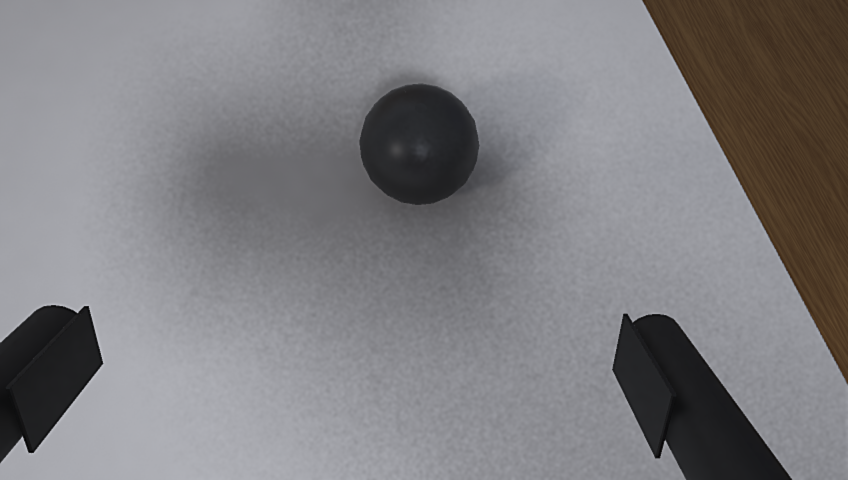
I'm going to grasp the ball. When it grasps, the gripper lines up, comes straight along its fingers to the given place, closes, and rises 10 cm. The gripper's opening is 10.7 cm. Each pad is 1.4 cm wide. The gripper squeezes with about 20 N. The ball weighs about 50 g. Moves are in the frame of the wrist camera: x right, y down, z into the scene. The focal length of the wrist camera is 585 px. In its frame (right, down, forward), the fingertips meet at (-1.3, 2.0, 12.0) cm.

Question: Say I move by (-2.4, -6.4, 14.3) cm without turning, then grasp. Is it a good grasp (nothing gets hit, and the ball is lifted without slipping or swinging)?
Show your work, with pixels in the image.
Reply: Open fingertips: (221, 141) and (459, 146)
Their height above the table: 3.0 cm
Way in: a finger hits the ball at (463, 155).
Answer: No
